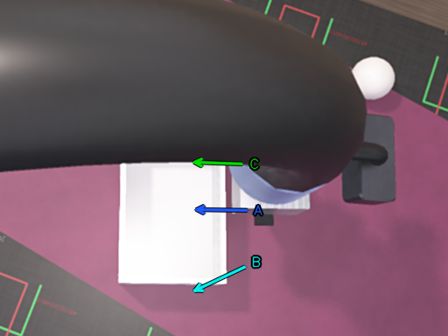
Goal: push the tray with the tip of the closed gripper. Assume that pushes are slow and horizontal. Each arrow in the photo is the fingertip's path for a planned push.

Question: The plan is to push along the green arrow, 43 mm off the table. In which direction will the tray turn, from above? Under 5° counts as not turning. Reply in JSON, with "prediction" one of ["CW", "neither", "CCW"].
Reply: {"prediction": "CCW"}
